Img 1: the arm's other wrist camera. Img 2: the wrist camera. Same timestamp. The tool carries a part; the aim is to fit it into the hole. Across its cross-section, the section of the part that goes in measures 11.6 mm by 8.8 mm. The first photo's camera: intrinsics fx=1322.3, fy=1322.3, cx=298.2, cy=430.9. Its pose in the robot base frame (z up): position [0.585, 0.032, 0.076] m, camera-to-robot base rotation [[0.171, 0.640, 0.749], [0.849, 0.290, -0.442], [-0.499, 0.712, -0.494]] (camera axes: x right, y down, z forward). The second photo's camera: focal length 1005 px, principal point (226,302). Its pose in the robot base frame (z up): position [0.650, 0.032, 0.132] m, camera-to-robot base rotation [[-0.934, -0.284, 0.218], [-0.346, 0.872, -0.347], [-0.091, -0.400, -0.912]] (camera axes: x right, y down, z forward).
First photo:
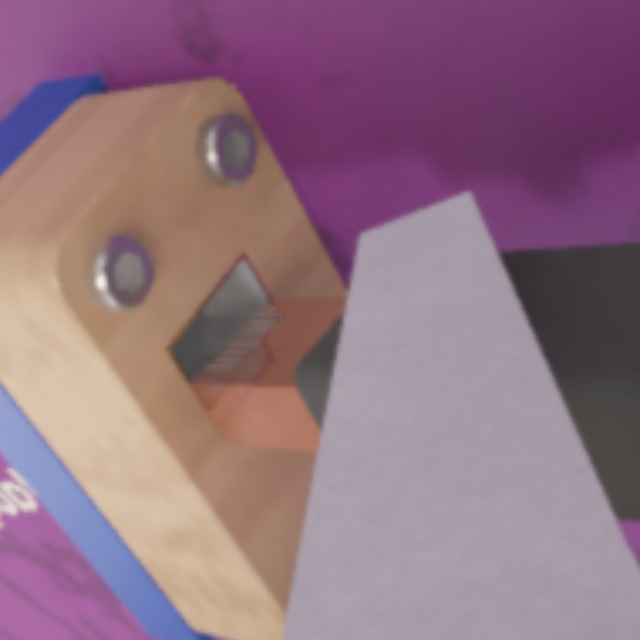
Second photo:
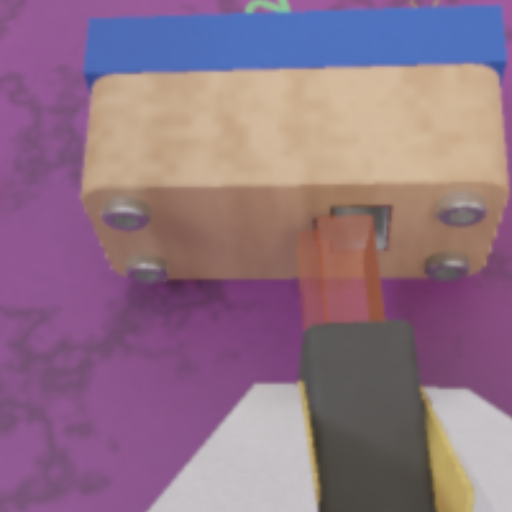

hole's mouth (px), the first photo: (226,331)
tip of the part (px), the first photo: (246,371)
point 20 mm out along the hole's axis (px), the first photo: (411,338)
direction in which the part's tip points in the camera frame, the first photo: [-0.70, -0.05, 0.72]
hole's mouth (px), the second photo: (360,229)
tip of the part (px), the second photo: (341,238)
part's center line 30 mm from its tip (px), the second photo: (365,468)
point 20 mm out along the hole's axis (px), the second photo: (363,375)
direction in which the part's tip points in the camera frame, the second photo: [-0.04, -0.90, 0.44]
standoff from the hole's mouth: 2 mm
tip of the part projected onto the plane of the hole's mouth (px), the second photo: (340,221)
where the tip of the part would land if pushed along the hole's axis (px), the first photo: (226,369)
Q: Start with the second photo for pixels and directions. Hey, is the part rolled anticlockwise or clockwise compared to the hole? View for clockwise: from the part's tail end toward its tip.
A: clockwise
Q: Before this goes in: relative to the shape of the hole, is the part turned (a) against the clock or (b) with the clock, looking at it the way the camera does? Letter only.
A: b
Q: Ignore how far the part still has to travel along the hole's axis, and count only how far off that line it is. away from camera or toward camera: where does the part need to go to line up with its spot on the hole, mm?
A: away from camera, 2 mm
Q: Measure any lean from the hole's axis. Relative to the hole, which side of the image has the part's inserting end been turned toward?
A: Left
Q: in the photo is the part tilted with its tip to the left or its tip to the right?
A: left
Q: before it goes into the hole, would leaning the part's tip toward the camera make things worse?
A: no
